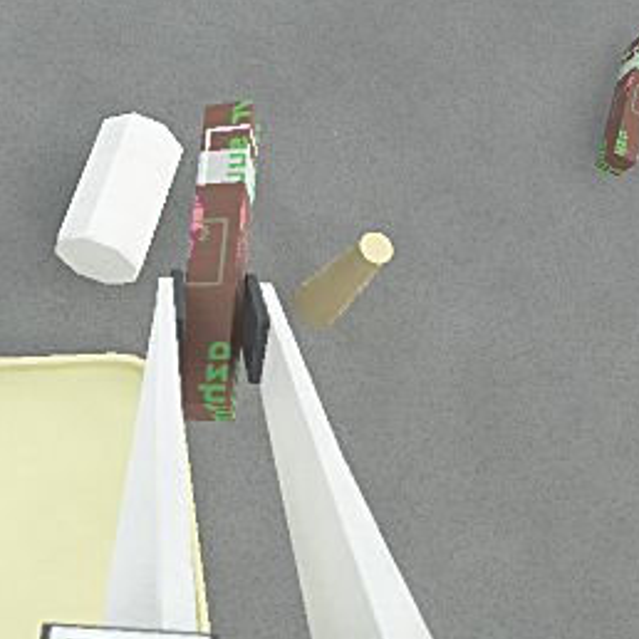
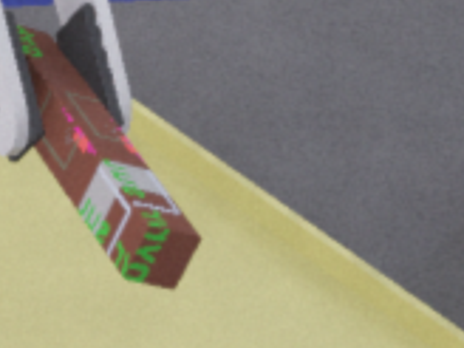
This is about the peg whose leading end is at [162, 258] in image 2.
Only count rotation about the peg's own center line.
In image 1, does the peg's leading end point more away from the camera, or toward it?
away

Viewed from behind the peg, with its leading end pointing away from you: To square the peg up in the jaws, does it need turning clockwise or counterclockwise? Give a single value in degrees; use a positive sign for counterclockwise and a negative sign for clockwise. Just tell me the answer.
-19.4

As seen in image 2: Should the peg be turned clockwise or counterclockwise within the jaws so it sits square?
counterclockwise

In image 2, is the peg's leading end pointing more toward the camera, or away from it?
toward
